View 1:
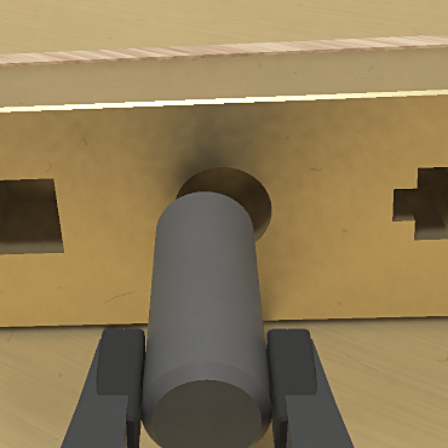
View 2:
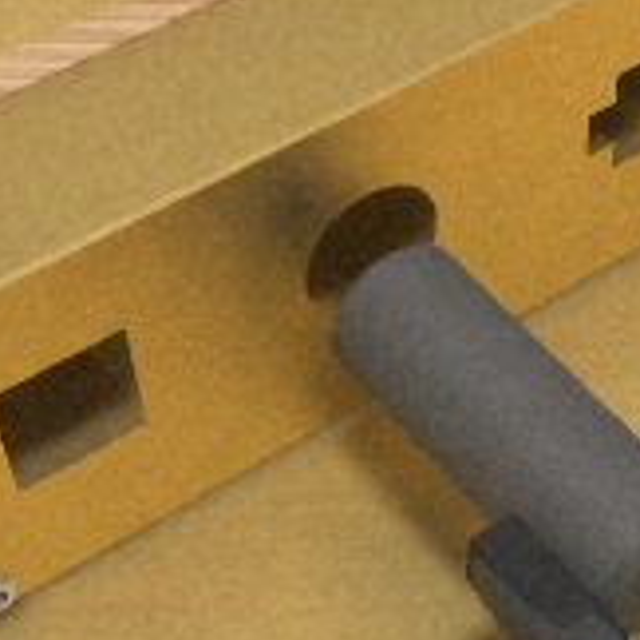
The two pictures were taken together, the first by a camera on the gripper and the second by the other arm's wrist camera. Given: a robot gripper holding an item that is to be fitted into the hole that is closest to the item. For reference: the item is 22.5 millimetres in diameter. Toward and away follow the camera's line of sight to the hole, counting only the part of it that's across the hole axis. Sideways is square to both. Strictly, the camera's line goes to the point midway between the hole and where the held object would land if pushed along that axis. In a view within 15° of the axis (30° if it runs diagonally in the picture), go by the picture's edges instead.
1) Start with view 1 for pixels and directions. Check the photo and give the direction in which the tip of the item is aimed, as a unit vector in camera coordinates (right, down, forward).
[0.00, -0.46, 0.89]
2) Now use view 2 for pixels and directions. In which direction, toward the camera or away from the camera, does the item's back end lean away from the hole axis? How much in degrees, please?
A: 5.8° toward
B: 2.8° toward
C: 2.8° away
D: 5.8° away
C
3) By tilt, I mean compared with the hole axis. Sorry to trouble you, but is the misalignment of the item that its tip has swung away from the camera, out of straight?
No
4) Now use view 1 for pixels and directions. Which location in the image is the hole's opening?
(222, 211)
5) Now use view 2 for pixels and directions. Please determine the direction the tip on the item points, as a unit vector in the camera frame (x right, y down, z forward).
[-0.62, -0.63, 0.48]
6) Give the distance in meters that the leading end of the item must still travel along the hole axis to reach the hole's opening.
0.0092 m
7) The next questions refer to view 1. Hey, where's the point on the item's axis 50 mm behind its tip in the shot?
(206, 378)
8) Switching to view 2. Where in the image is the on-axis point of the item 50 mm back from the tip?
(611, 530)
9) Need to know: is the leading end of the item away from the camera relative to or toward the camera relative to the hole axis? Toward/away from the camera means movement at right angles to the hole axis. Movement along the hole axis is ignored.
toward
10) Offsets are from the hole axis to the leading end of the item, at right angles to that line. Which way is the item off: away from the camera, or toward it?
toward
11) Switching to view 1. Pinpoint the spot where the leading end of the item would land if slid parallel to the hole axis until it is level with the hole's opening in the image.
(205, 210)
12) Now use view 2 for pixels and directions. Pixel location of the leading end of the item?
(384, 299)
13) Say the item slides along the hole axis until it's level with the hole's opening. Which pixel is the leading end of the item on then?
(349, 262)
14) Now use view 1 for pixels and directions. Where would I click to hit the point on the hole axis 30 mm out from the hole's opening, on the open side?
(220, 280)
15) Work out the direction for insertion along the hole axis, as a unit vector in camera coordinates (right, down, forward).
[0.04, -0.42, 0.90]
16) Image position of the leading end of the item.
(204, 229)
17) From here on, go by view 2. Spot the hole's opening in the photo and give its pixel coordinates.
(372, 251)
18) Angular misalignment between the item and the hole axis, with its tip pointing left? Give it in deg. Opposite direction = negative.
0.9
